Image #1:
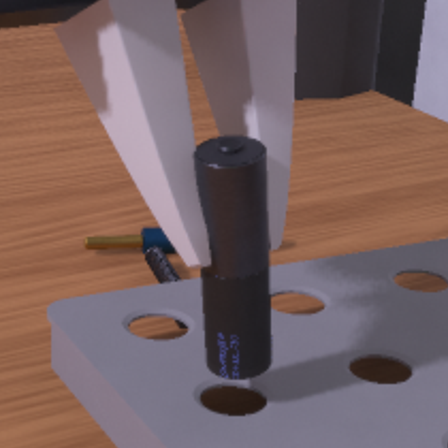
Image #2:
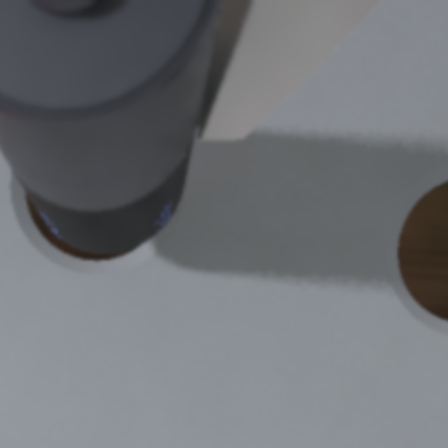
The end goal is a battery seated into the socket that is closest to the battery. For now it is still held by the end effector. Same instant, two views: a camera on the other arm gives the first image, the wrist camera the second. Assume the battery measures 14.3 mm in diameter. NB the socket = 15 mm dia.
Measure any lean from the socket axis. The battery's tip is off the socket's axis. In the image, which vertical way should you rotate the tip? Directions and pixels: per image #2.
Down
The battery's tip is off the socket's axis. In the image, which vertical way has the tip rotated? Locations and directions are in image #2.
Up
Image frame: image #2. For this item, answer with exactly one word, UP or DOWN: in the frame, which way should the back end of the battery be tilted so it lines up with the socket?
UP
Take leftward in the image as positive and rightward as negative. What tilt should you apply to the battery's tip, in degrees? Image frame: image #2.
9°
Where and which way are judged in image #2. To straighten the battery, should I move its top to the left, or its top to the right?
Top to the right
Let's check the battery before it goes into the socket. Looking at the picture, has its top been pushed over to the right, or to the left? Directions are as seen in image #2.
Left
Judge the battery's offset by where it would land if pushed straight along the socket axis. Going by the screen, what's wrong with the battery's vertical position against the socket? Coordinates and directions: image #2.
It's low
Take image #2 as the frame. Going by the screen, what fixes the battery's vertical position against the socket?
Bring it higher
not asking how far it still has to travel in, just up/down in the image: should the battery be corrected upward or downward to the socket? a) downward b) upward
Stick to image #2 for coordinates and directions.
b
